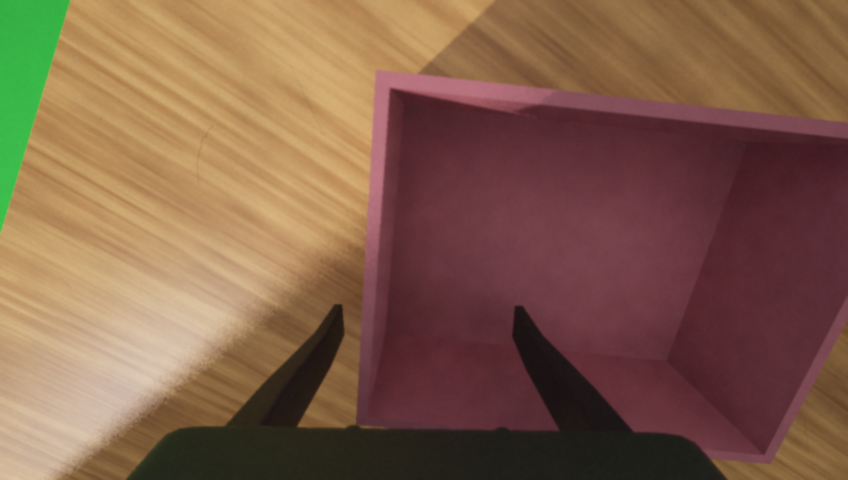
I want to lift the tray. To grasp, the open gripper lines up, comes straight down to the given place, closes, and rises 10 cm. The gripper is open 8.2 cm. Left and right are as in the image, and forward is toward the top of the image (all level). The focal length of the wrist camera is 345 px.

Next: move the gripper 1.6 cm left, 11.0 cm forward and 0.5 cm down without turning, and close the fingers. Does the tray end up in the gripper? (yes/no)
no
